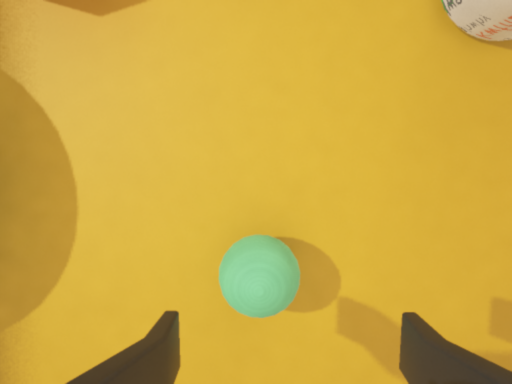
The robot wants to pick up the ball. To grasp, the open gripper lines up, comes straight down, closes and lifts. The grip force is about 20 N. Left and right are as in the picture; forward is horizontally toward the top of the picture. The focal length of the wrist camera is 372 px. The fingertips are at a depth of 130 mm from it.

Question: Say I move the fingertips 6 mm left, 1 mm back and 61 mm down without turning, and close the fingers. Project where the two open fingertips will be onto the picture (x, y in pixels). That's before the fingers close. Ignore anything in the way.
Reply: (194, 278) and (344, 279)

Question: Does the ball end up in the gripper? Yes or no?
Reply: Yes
